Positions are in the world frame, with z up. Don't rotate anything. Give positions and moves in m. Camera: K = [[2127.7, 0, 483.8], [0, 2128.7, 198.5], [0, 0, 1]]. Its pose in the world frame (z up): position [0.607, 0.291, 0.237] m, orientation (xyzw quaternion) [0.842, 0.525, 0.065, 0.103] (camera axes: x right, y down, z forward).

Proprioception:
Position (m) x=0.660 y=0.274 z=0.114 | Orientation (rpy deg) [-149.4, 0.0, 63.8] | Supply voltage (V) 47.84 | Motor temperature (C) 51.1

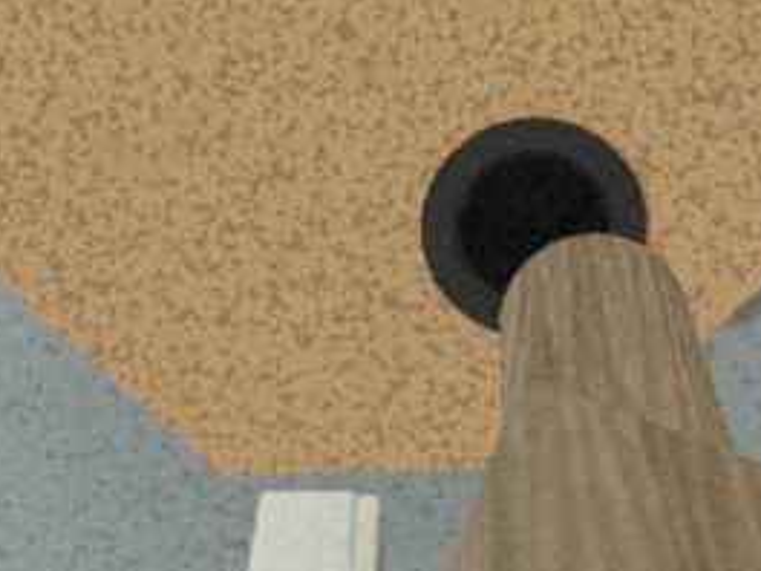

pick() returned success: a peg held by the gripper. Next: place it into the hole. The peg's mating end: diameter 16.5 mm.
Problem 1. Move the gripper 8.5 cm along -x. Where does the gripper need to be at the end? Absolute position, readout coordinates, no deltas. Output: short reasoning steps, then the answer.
Now at x=0.660 y=0.274 z=0.114
Move by x=-0.085 y=0.000 z=0.000
x: 0.660 - 0.085 = 0.575
y: 0.274 + 0.000 = 0.274
z: 0.114 + 0.000 = 0.114
Answer: x=0.575 y=0.274 z=0.114
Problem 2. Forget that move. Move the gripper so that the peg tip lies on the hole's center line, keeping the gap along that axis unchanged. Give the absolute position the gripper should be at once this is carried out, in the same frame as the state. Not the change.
x=0.664 y=0.268 z=0.114
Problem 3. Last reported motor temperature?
51.1 C
